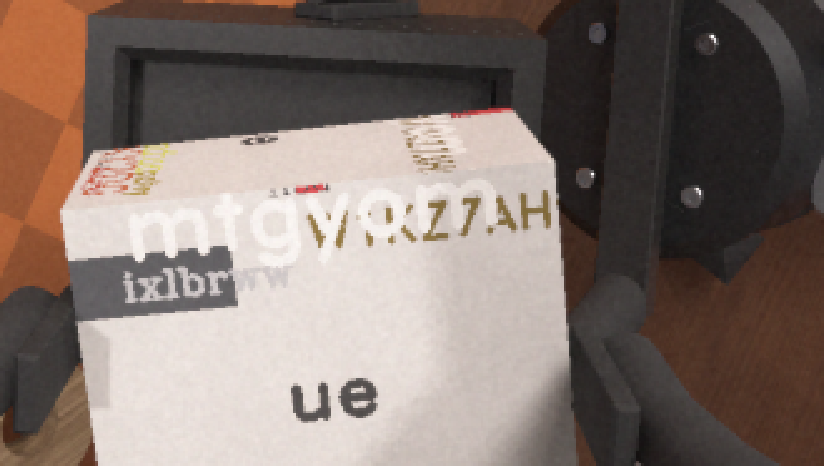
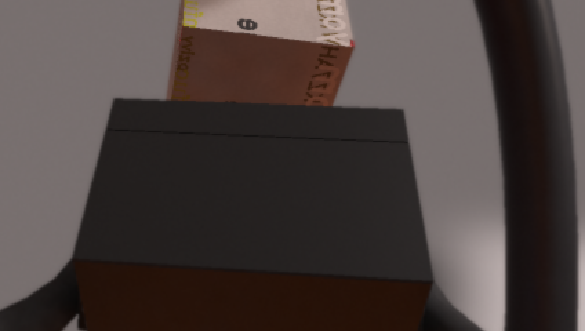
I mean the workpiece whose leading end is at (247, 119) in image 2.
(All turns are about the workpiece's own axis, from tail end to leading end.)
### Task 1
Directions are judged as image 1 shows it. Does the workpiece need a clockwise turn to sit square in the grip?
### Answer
Yes

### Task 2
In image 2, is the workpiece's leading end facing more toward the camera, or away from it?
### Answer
Toward
